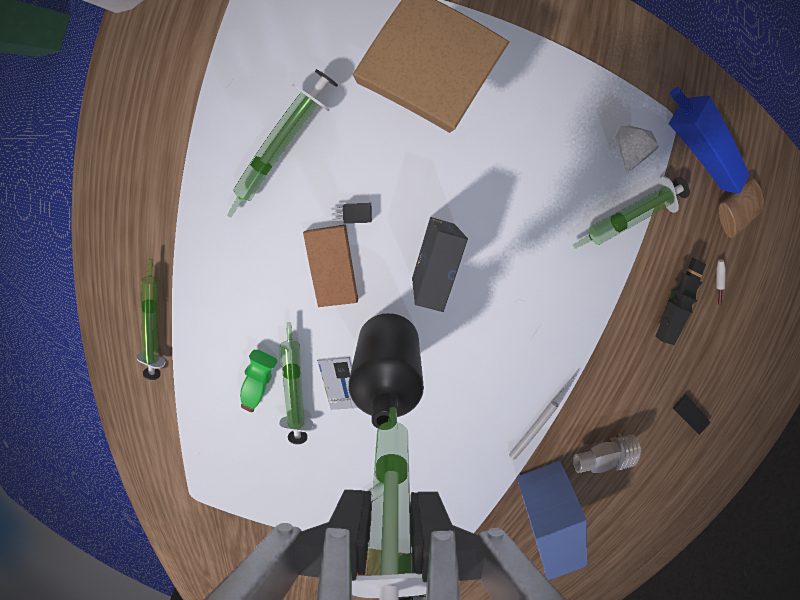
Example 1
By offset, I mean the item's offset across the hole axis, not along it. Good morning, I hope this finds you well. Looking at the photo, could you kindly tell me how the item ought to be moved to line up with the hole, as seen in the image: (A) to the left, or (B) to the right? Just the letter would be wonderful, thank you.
A
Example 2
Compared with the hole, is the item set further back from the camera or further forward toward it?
Further forward
